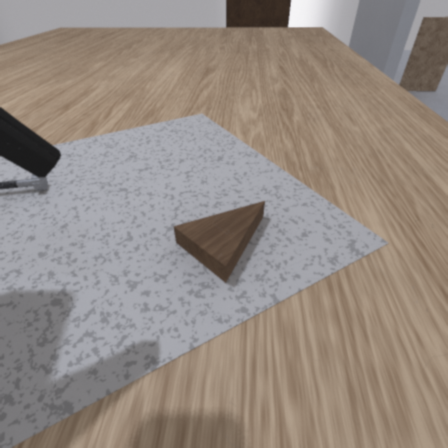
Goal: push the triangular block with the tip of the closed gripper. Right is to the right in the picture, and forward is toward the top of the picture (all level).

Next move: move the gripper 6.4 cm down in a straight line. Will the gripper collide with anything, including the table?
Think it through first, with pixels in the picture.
Path of the gripper's tip: (53, 166) to (96, 264)
Height above the table: 10.8 cm to 4.3 cm
Nothing is in the way.
Answer: No.
